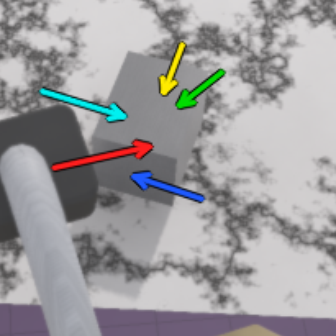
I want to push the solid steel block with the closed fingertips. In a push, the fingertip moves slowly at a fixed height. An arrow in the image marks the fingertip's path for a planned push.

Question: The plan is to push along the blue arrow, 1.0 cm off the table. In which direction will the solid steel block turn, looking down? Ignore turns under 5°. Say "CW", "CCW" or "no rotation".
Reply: CW
